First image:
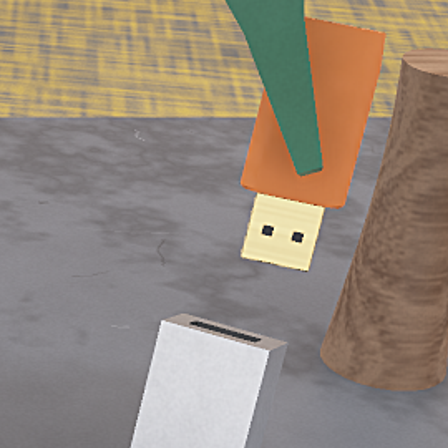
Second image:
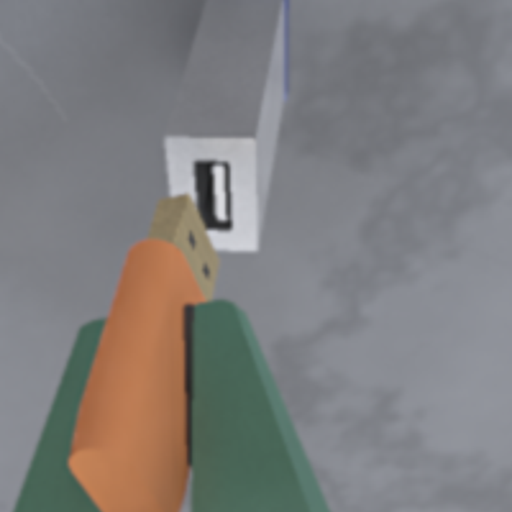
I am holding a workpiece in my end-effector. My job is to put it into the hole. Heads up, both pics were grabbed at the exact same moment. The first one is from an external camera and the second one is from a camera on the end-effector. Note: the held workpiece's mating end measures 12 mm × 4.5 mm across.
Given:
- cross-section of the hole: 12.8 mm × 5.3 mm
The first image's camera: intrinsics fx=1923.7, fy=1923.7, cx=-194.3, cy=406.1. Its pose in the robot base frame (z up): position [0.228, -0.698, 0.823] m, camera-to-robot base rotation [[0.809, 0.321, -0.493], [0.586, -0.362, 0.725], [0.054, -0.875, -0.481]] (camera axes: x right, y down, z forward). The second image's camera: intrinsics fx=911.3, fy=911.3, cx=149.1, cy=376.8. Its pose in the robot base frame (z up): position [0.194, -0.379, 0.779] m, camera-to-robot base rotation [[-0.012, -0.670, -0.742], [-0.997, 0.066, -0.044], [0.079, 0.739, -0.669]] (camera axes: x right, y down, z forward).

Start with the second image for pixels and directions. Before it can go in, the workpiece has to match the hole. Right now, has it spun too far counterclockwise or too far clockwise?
counterclockwise

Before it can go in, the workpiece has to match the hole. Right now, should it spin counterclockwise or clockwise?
clockwise

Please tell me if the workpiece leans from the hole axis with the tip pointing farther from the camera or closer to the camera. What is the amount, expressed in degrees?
0.0°

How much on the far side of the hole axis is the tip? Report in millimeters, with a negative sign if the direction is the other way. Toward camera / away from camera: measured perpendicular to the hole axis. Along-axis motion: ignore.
-5.0

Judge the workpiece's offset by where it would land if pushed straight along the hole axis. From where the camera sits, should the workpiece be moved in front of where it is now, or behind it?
behind

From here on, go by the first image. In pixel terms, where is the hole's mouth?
[225, 331]

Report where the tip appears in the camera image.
[274, 263]

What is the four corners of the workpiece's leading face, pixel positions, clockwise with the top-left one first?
[240, 253], [307, 268], [308, 272], [240, 257]

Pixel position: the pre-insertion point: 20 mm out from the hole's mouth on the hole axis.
[252, 224]

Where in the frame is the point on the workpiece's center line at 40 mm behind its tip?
[332, 39]

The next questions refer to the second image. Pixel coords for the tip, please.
[189, 230]

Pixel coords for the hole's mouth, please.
[213, 196]

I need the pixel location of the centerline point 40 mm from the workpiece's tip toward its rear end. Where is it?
[129, 476]

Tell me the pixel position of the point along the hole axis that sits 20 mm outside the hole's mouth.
[191, 290]

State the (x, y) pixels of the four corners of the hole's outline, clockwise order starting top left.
[192, 160], [229, 160], [232, 231], [198, 230]

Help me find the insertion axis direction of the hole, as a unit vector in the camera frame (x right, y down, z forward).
[0.19, -0.75, 0.64]

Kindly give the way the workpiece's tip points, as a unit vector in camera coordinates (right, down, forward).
[0.19, -0.75, 0.64]

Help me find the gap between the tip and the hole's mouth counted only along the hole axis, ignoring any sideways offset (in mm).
14.2 mm

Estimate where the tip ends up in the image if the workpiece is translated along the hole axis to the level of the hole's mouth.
[205, 166]

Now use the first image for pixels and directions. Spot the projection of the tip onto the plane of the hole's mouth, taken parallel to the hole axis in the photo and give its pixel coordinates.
[254, 338]

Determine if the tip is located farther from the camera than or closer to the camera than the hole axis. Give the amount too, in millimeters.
Closer, 0.5 mm
